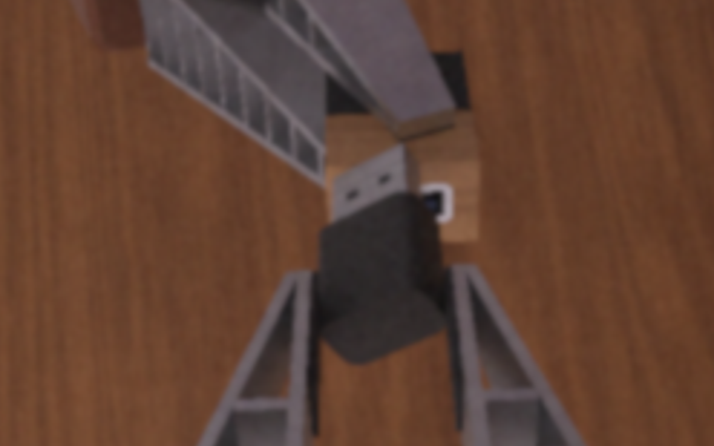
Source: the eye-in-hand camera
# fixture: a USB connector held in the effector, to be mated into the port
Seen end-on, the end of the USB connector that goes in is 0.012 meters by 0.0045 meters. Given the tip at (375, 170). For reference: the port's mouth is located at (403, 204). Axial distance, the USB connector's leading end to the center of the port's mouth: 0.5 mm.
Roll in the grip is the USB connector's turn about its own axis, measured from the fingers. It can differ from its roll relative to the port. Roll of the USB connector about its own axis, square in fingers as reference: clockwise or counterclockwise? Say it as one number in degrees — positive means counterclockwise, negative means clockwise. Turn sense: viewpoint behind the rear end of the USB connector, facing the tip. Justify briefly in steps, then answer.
Across its tip, its midline runs from (340, 187) to (411, 152)
Square in the fingers, that would run from (333, 172) to (417, 168)
So it's rolled about 30° counterclockwise
=> 30
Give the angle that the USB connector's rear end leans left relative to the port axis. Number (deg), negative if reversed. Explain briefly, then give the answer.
Tip at (375, 170)
30 mm back along its center line: (383, 326)
If it were straight, that would be at (381, 311)
The difference has a component of 1.4 px right
At about 7.98 px/mm, that's 1.4 / 7.98 = 0.2 mm
Its rear end leans asin(0.2 / 30) = 0° that way
=> 0
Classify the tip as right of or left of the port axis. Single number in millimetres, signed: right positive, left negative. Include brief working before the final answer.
Tip at (375, 170), port at (403, 204)
Gap along the axis ≈ 0.5 mm
Pushed straight in, it lands at (375, 168)
Its miss has a component of 25.6 px left
Scale that way ≈ 6.94 px/mm
Offset = 25.6 / 6.94 = 3.7 mm
=> -3.7
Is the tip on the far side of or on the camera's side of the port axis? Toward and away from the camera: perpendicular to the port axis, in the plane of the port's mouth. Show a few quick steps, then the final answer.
Tip at (375, 170), port at (403, 204)
Gap along the axis ≈ 0.5 mm
Pushed straight in, it lands at (375, 168)
Its miss has a component of 38.2 px towards the camera
Scale that way ≈ 5.58 px/mm
Offset = 38.2 / 5.58 = 6.8 mm
=> Camera's side
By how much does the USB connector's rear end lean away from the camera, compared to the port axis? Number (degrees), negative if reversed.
5
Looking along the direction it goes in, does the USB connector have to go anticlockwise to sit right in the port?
No
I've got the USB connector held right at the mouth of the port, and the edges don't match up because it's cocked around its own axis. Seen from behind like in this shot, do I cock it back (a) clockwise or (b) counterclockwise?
a
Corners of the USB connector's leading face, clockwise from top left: (331, 178), (403, 141), (419, 162), (348, 197)
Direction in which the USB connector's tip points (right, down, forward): [-0.04, -0.71, 0.70]
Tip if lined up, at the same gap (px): (403, 207)
